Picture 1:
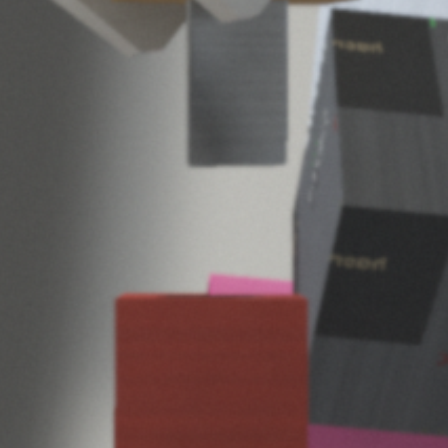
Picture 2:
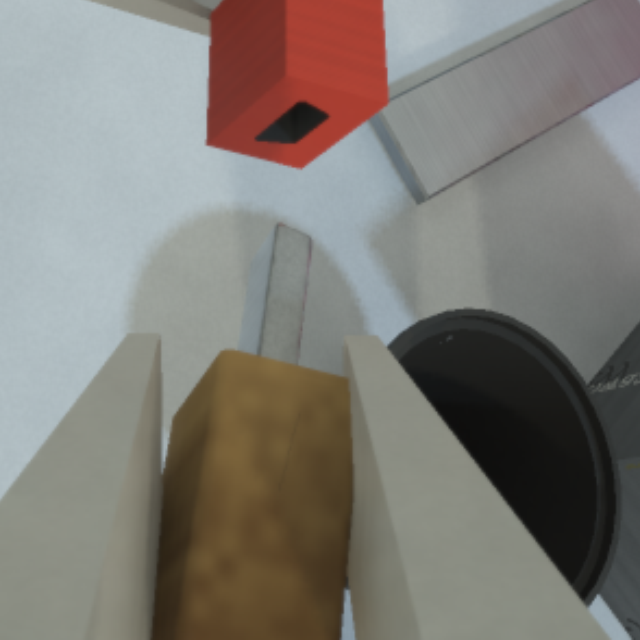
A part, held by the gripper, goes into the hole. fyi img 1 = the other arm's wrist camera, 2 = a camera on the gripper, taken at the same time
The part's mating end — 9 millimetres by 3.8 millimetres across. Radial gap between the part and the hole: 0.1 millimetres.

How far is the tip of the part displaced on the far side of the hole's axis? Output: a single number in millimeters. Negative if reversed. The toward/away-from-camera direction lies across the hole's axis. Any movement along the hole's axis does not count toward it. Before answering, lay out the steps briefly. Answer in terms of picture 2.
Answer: Picture 2: tip at [283, 246], hole at [294, 125]
Picture 1: tip at [232, 164], hole at [211, 296]
Let g be the gap along the axis, d the offset away from picture 2's camera, and s the offset to the right in picture 2
s ≈ -1.1 mm
In picture 2 it looks 10.8 mm out along the axis: 0.89 g + 0.46 d = 10.8
In picture 1 it looks 1.9 mm across the axis (right is positive): 0.87 d - 0.5 s = 1.9
Solving: g = 11.3 mm, d = 1.6 mm
Final answer: 1.6
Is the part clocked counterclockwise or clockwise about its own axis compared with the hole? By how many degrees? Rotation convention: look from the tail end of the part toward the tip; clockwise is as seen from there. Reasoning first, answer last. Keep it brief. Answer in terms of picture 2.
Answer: Across its tip, its midline runs from [262, 241] to [303, 251]
Matched to the hole, that would run from [264, 239] to [301, 253]
So it's rolled about 13° counterclockwise
Final answer: Counterclockwise, 13°
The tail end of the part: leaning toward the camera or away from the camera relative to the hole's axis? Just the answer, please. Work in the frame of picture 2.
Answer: Toward
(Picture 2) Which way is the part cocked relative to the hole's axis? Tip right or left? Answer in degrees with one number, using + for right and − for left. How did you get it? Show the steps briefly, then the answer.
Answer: Tip at [283, 246]
30 mm back along its center line: [233, 609]
If it were straight, that would be at [284, 619]
The difference has a component of 50.6 px left
At about 13.22 px/mm, that's 50.6 / 13.22 = 3.8 mm
Its tail end leans asin(3.8 / 30) = 7° that way, so its tip points right
Final answer: 7
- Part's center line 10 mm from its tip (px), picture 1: [233, 50]
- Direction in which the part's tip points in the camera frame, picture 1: [0.00, 1.00, 0.07]
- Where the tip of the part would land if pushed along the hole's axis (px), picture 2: [282, 132]
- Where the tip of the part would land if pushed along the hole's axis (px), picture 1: [232, 296]
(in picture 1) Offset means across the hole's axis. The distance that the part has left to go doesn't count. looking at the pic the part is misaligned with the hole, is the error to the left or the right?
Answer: to the right
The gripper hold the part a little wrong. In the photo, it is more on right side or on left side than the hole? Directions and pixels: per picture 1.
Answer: Right side
